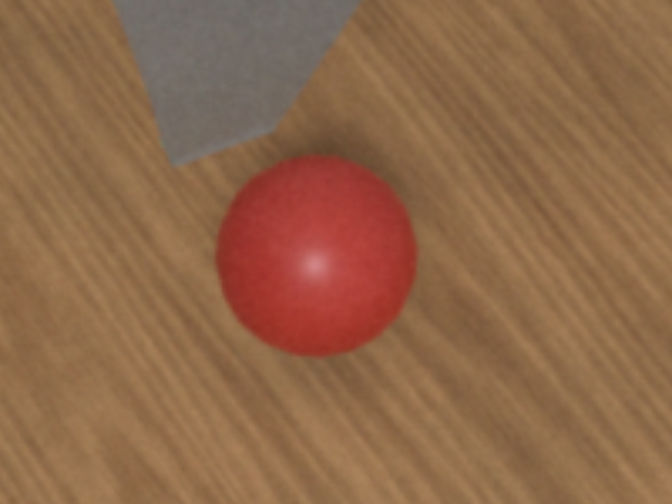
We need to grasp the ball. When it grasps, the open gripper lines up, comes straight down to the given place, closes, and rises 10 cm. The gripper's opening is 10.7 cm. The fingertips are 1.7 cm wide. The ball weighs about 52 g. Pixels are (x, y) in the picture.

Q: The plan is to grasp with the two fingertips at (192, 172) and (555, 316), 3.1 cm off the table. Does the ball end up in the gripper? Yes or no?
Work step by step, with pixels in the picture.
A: Way in: clear.
The fingers overlap it by 2.4 cm from their tips.
Width at the pads: 5.3 cm
Once gripped, the pads press on it about 10° from head-on.
Weight: about 52 g
Center of mass: (316, 256), 0.8 cm horizontally from the middle of where it's gripped
The pads can hold that.
Answer: Yes
